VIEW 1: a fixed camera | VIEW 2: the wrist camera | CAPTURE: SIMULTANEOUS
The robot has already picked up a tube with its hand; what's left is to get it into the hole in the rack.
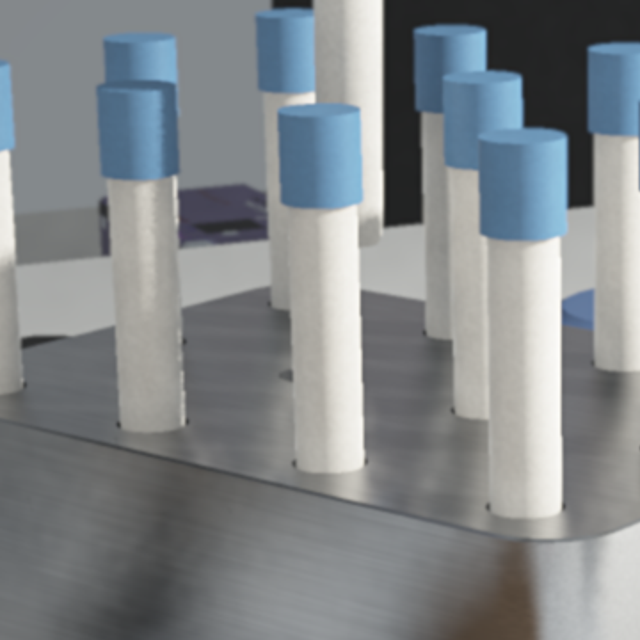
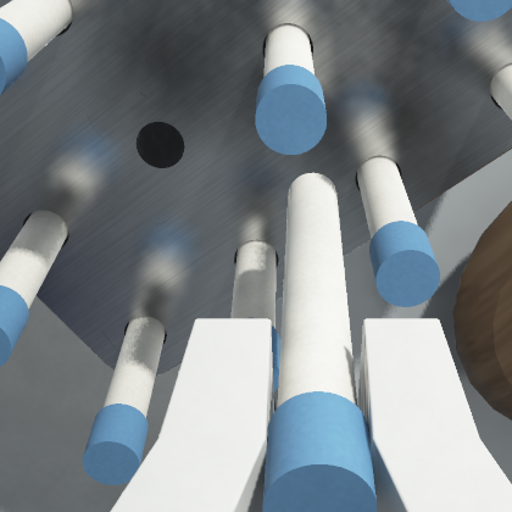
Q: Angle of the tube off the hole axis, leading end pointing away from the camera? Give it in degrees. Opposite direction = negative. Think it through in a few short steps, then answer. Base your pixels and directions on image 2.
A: If it were straight, the tube would be seen about 22° from end-on
It's seen about 20° from end-on
Its tail end leans 22 - 20 = 2° towards the camera, so its leading end points away from the camera
=> 2
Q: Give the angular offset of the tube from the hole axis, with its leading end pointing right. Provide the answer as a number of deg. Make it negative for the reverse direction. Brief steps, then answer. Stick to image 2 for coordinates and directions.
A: Leading end at (312, 194)
50 mm back along its center line: (315, 331)
If it were straight, that would be at (326, 340)
The difference has a component of 12.4 px left
At about 7.76 px/mm, that's 12.4 / 7.76 = 1.6 mm
Its tail end leans asin(1.6 / 50) = 2° that way, so its leading end points right
=> 2
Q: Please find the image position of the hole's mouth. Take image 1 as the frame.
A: (312, 374)
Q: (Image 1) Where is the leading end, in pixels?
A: (349, 242)
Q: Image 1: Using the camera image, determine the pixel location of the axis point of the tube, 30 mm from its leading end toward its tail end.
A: (347, 15)
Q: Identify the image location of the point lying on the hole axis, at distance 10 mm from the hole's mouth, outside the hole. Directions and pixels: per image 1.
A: (310, 307)
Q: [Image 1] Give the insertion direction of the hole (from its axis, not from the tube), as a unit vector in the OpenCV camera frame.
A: [0.00, 0.95, 0.30]
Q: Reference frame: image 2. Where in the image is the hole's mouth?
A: (160, 145)
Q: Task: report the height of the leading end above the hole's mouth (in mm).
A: 25.7 mm
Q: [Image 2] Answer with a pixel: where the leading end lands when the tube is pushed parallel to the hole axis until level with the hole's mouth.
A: (308, 147)
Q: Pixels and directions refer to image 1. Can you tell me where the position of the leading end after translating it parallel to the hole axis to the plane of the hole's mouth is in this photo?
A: (354, 428)
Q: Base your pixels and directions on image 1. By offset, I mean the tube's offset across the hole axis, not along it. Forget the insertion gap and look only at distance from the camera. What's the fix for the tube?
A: Move it away from the camera.
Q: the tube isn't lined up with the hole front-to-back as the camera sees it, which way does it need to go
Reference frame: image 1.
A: back, away from the camera
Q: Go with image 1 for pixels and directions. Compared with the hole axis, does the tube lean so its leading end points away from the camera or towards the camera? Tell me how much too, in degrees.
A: towards, 2°
